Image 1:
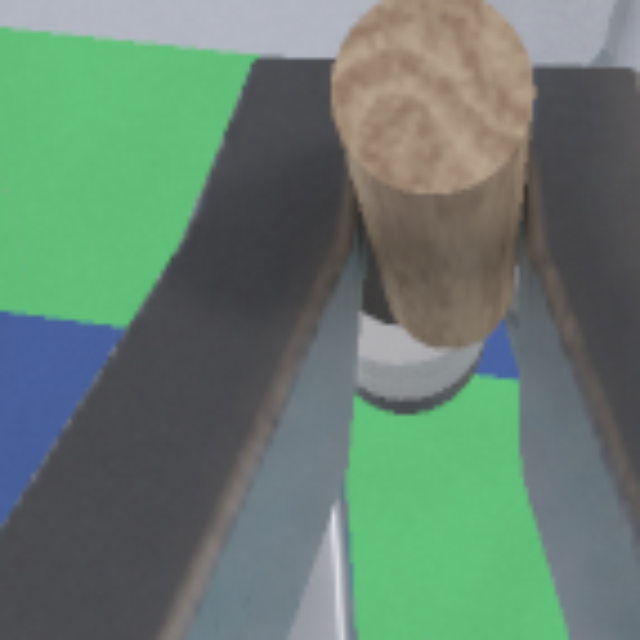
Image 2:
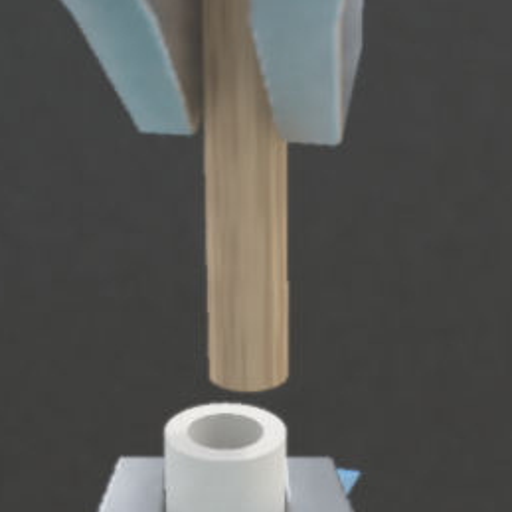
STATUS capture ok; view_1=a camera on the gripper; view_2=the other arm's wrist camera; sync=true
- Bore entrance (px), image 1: (401, 258)
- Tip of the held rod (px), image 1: (449, 281)
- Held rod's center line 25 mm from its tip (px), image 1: (444, 231)
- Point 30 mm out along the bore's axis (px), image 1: (395, 195)
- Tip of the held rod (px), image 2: (248, 374)
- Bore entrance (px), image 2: (225, 430)
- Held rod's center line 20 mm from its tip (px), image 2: (246, 200)
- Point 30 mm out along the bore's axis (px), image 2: (225, 179)
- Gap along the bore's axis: 8.6 mm
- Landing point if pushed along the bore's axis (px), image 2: (248, 444)
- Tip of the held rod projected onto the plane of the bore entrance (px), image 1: (448, 295)
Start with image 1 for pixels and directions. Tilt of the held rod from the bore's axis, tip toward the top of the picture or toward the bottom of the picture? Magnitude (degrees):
0°
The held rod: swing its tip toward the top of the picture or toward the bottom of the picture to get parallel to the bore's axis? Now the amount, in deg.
0°
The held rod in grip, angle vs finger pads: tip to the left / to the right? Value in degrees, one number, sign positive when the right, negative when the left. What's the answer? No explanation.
1
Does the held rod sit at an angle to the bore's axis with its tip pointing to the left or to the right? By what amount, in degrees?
1° right
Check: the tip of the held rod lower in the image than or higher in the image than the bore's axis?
Lower
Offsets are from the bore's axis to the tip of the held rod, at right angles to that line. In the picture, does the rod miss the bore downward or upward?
It misses downward in the picture.
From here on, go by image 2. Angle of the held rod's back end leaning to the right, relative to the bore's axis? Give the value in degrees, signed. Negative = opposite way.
-1
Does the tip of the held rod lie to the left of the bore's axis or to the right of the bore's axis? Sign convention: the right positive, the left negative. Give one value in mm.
2.6
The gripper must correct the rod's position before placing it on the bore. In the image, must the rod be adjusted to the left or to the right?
To the left
